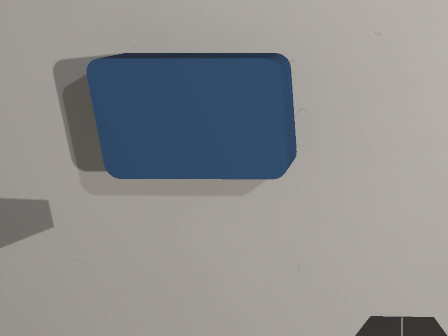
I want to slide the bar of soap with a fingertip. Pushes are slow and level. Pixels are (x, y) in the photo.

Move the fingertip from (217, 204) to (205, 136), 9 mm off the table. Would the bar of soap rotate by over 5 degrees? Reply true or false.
false
